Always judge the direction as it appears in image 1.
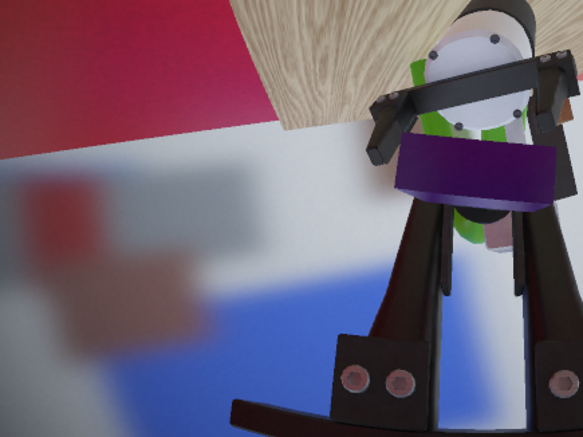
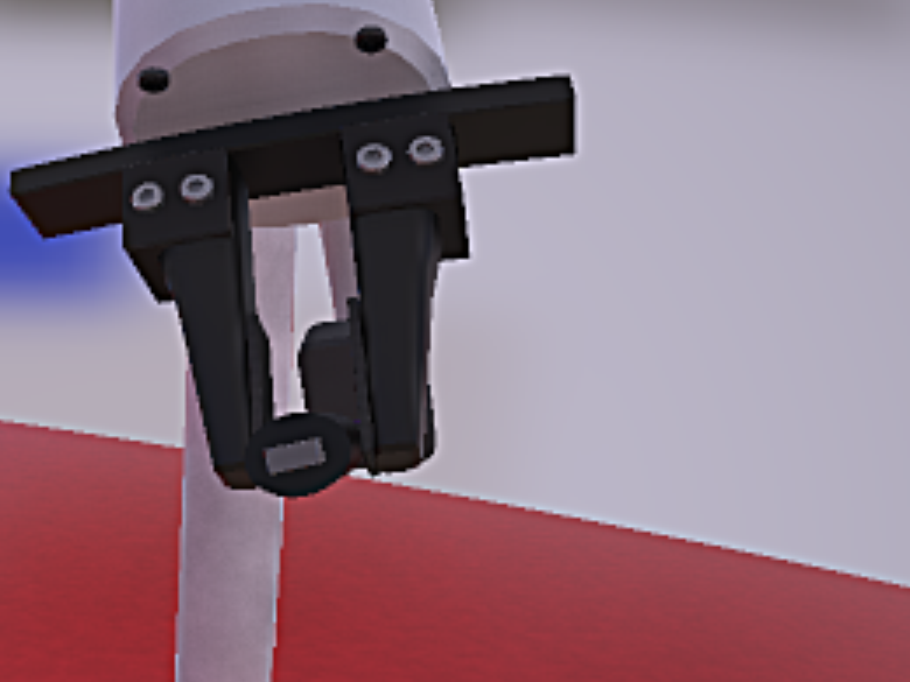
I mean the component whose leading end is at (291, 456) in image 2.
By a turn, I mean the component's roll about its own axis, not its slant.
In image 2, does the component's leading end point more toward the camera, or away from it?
toward
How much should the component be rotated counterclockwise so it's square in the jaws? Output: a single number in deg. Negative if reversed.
6
